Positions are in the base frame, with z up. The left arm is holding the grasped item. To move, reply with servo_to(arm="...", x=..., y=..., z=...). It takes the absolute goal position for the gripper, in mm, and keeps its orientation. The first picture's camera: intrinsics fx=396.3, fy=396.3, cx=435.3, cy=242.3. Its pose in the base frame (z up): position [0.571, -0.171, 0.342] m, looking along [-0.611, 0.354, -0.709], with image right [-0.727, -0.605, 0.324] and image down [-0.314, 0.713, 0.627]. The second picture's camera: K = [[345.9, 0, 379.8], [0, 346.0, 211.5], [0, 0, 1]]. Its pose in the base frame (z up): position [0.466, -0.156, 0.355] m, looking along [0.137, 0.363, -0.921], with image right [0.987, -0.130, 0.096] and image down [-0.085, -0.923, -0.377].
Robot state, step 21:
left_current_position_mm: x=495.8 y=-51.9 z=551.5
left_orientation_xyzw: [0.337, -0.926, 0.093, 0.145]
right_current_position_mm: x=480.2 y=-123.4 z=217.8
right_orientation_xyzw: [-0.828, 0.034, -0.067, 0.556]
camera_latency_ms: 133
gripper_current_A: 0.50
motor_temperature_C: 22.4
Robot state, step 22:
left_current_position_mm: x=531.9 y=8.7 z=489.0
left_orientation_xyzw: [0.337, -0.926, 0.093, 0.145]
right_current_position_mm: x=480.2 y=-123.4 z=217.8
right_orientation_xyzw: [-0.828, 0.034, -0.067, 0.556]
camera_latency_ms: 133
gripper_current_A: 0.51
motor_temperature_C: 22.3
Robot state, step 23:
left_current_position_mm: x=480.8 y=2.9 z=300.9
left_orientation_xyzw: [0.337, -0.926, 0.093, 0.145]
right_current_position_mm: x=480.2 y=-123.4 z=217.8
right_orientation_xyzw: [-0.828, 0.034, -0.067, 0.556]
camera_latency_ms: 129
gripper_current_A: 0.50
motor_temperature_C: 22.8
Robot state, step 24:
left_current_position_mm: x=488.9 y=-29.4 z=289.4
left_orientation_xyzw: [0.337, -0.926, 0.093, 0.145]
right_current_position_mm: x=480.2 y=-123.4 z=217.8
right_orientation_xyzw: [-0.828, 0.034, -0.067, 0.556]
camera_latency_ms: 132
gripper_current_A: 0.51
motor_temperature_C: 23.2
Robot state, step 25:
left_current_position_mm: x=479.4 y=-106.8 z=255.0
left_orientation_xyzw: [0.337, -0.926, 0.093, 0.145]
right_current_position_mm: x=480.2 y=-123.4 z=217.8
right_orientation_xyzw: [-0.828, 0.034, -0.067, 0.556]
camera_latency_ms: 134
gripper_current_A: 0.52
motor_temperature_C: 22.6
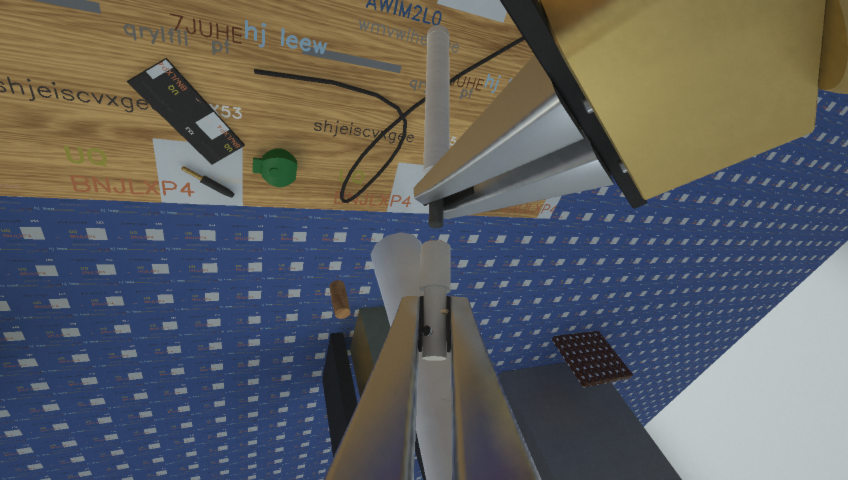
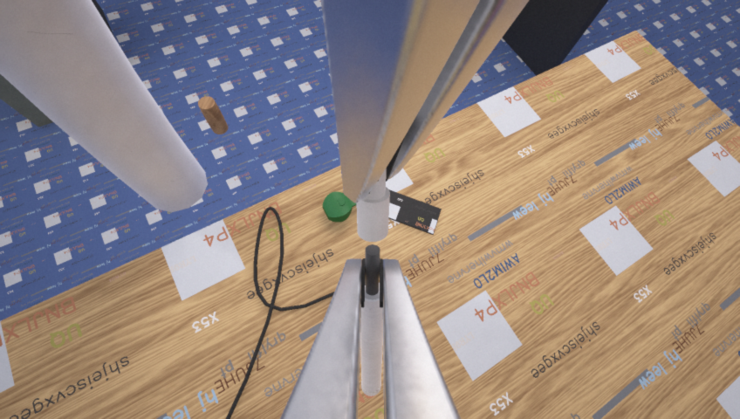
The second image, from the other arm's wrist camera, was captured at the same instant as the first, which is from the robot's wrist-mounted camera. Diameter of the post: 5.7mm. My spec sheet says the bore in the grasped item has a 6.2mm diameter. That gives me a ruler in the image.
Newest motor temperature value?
22.6 C

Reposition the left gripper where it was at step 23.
servo_to(arm="left", x=480.8, y=2.9, z=300.9)

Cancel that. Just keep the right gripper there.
servo_to(arm="right", x=480.2, y=-123.4, z=217.8)

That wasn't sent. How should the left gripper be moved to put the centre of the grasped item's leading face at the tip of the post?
servo_to(arm="left", x=479.4, y=-111.3, z=246.9)
